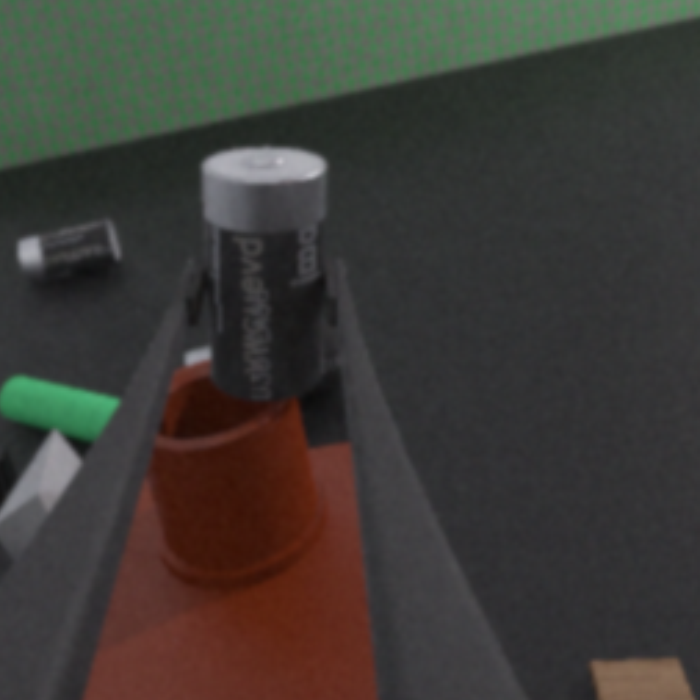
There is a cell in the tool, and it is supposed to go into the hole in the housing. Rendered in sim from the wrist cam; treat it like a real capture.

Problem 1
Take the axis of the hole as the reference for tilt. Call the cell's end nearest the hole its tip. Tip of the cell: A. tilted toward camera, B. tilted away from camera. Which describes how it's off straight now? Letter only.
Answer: B
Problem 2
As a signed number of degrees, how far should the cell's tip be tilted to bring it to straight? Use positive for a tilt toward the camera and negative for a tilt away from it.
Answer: +3°
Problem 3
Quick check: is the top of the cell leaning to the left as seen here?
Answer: No.
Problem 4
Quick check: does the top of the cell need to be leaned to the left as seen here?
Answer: Yes.
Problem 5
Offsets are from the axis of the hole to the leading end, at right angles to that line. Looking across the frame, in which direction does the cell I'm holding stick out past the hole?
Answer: To the right.
